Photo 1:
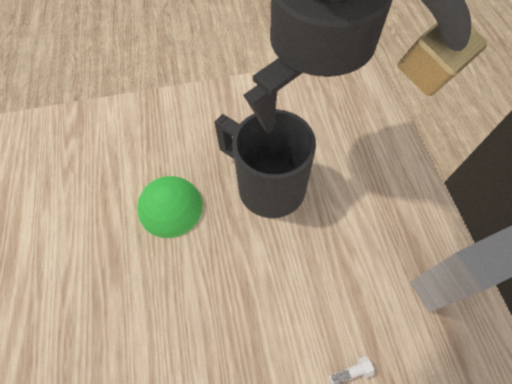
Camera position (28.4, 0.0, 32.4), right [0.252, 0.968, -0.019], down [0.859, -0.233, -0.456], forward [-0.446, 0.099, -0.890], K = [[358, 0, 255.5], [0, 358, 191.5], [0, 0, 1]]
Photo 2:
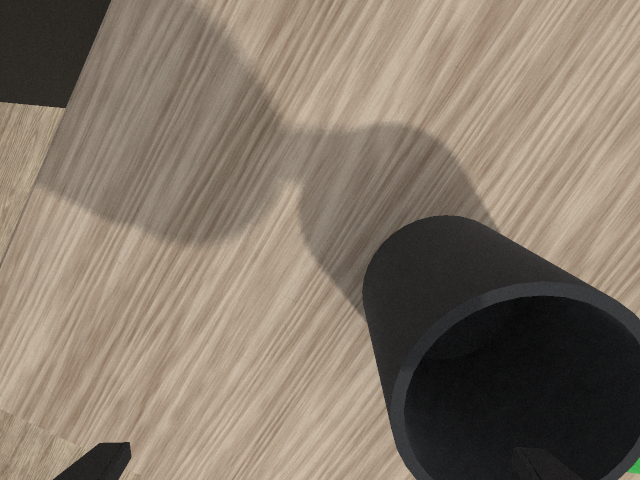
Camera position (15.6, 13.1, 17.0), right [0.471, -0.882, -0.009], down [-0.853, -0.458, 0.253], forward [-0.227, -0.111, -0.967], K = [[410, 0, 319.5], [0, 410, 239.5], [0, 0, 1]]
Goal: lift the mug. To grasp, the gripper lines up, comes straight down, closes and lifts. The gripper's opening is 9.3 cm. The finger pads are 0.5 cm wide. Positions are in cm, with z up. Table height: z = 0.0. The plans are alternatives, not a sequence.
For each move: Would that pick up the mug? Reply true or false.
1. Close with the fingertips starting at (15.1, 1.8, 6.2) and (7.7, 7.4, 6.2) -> true
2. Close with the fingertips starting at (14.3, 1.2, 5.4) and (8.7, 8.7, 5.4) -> true
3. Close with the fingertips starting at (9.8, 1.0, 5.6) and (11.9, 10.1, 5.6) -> true
